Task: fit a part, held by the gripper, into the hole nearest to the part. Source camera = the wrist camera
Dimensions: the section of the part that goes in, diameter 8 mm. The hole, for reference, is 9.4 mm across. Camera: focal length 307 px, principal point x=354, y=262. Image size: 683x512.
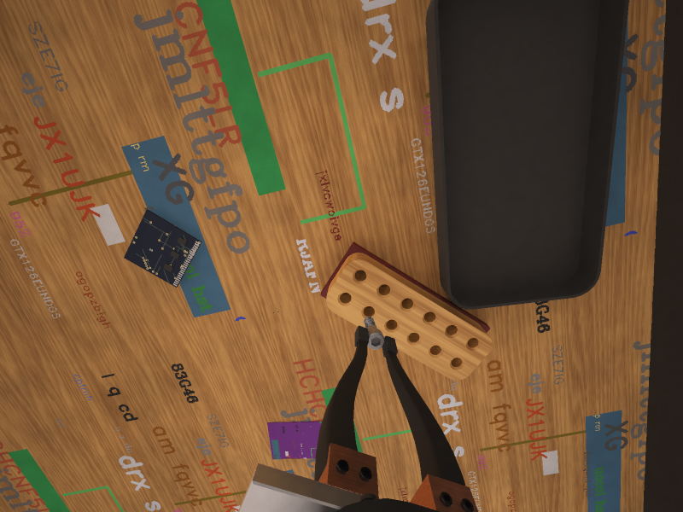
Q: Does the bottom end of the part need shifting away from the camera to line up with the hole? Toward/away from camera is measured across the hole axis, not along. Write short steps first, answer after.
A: Tip at x=368, y=321, hole at x=369, y=312
Gap along the axis ≈ 12.0 mm
Pushed straight in, it lands at x=368, y=314
Its miss has a component of 1.6 px away from the camera
Scale that way ≈ 1.13 px/mm
Offset = 1.6 / 1.13 = 1.4 mm
Final answer: no
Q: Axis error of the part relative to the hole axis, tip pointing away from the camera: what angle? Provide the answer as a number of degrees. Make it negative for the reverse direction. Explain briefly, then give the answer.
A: Tip at x=368, y=321
30 mm back along its center line: x=374, y=338
If it were straight, that would be at x=370, y=341
The difference has a component of 2.8 px toward the camera
At about 1.31 px/mm, that's 2.8 / 1.31 = 2.1 mm
Its tail end leans asin(2.1 / 30) = 4° that way, so its tip points away from the camera
Final answer: 4
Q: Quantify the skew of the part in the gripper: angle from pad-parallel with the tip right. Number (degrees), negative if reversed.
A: -3
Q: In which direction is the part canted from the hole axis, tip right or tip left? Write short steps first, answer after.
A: Tip at x=368, y=321
30 mm back along its center line: x=374, y=338
If it were straight, that would be at x=370, y=341
The difference has a component of 4.4 px right
At about 1.48 px/mm, that's 4.4 / 1.48 = 3.0 mm
Its tail end leans asin(3.0 / 30) = 6° that way, so its tip points left
Final answer: left
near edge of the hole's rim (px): x=368, y=307
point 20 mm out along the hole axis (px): x=370, y=324
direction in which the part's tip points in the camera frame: [-0.09, -0.21, 0.97]
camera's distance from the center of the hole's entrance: 25.1 cm
